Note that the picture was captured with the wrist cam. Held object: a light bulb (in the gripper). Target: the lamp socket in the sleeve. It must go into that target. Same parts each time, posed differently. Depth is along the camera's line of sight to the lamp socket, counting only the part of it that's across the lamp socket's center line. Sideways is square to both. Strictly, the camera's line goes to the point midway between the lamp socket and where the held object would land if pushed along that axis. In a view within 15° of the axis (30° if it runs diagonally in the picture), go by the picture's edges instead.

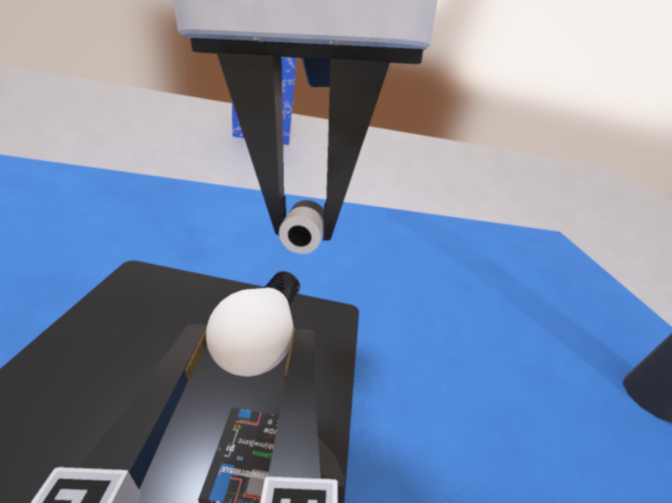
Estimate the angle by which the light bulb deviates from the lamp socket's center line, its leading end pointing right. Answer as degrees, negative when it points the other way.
9

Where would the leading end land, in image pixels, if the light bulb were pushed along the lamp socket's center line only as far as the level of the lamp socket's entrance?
x=309, y=231

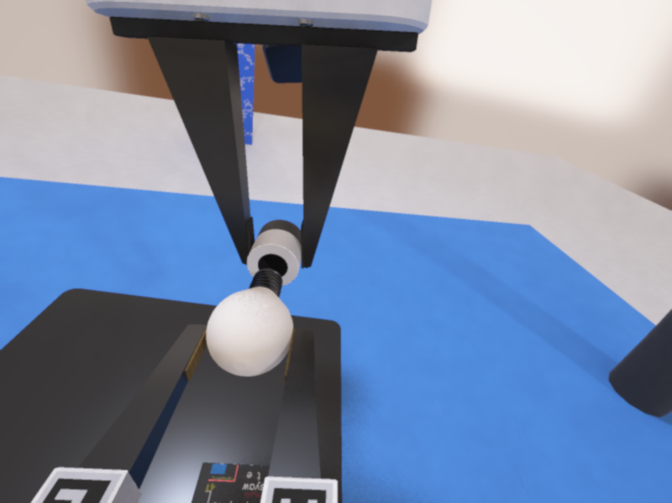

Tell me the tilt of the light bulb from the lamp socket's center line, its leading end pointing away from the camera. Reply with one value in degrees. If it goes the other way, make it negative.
0

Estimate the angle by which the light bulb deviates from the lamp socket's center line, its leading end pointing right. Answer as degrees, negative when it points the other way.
0

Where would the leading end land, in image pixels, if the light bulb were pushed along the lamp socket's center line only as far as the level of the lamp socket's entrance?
x=272, y=266

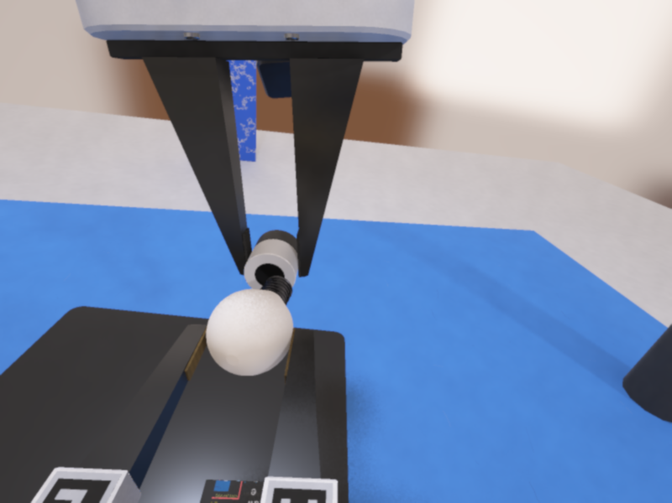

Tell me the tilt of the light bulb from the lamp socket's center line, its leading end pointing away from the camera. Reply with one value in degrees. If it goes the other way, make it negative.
3

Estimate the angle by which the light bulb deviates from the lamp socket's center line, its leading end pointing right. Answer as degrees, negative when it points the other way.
10

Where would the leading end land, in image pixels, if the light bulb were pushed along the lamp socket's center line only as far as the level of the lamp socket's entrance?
x=282, y=276

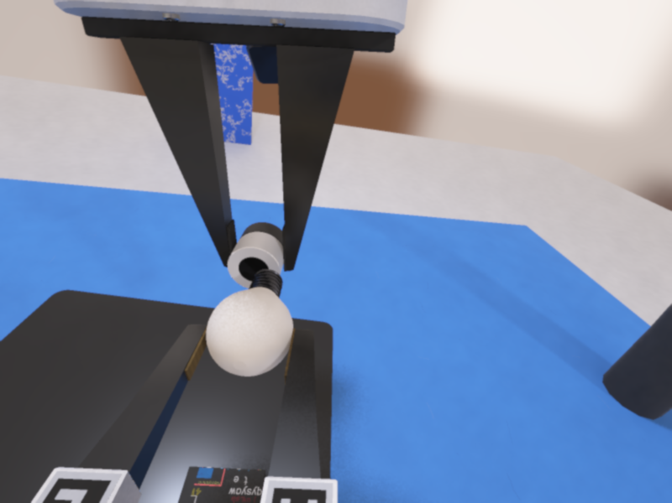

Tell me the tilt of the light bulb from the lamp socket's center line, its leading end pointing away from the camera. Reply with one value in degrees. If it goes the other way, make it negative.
1

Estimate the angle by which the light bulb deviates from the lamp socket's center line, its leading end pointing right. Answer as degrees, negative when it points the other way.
0

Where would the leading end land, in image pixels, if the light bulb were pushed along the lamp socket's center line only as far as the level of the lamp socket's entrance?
x=271, y=270

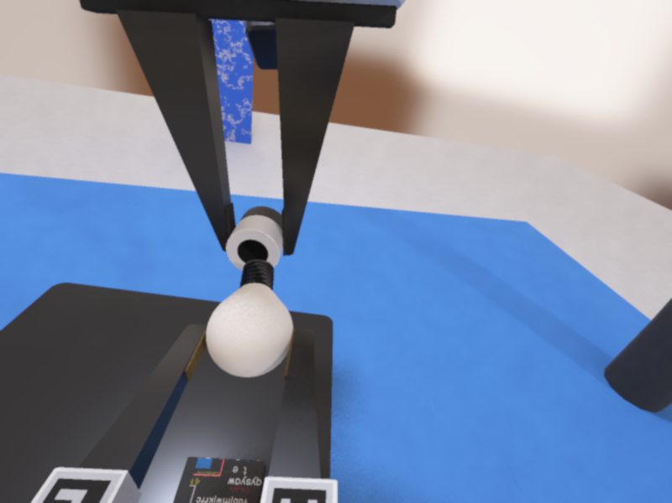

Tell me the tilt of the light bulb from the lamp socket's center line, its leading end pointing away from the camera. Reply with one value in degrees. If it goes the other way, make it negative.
-9

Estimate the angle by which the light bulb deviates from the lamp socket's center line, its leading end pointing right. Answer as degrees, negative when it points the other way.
-11

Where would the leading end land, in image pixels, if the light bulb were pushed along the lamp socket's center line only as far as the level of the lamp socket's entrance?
x=264, y=254

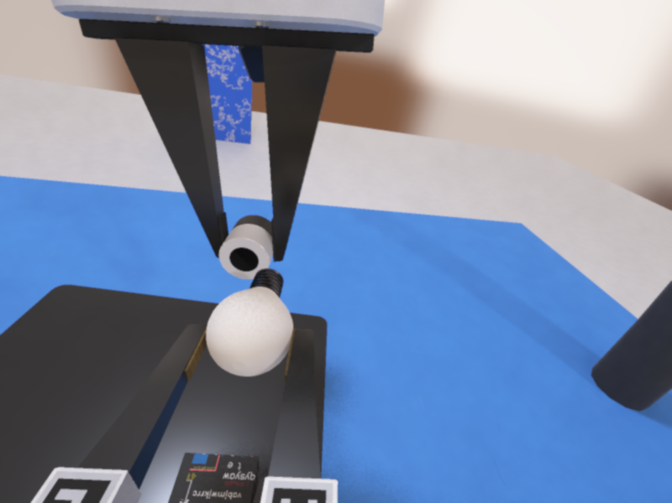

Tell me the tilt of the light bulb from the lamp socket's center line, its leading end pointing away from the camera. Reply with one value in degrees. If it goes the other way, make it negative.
-1

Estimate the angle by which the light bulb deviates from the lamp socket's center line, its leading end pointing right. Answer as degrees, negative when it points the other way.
1

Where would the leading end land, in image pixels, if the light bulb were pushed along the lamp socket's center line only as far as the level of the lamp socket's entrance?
x=276, y=259

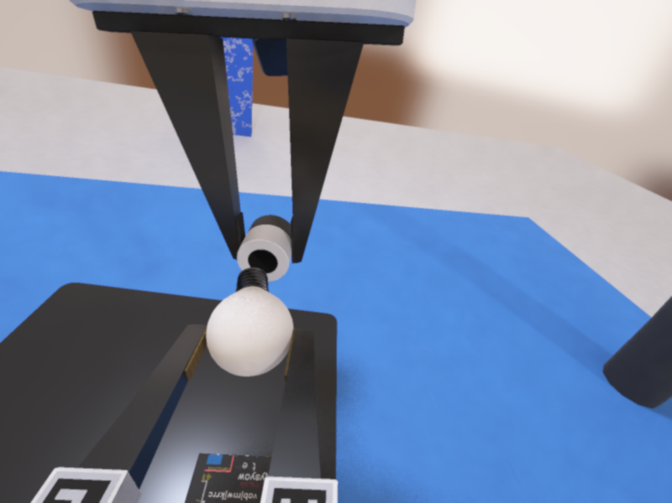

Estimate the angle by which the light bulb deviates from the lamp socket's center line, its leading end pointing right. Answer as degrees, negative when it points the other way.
-12

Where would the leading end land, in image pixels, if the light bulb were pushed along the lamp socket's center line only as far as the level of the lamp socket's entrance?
x=259, y=261

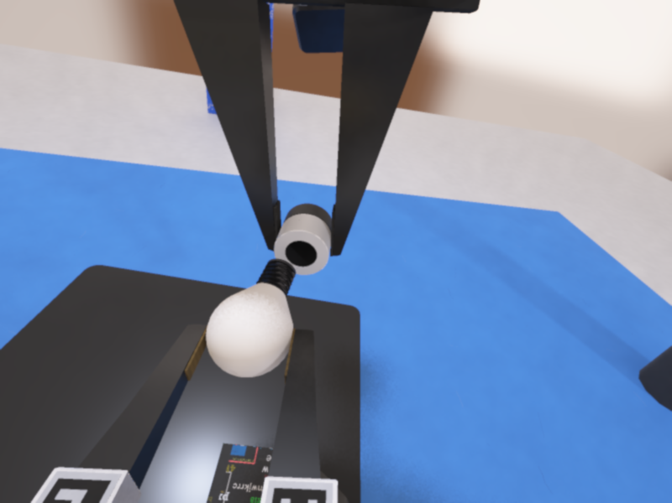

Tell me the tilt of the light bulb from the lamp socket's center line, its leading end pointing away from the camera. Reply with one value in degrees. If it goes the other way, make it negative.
-15

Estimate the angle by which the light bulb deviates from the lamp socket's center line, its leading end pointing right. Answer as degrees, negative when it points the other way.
6

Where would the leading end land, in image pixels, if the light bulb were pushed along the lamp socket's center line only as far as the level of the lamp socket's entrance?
x=285, y=256
